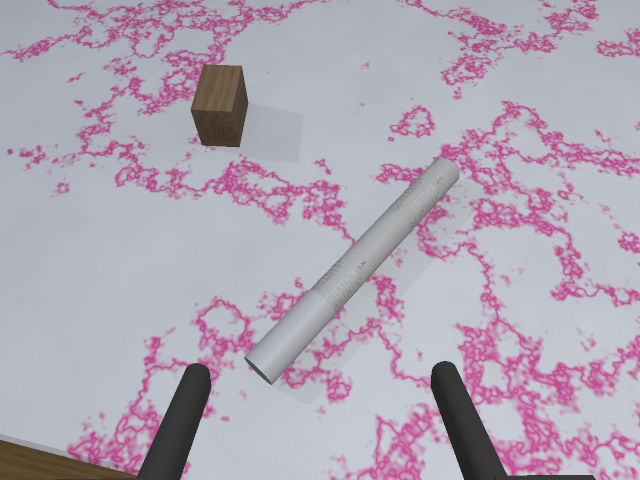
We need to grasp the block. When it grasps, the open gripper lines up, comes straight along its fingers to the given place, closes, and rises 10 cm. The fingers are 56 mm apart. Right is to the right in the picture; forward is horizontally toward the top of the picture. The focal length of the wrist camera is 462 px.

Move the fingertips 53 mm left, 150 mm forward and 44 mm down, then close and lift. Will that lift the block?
No

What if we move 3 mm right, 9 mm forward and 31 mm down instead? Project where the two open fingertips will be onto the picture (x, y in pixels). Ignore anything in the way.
(244, 372) and (416, 371)

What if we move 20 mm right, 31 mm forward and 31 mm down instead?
(298, 309) and (458, 307)

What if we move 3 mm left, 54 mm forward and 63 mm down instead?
(248, 287) and (377, 286)
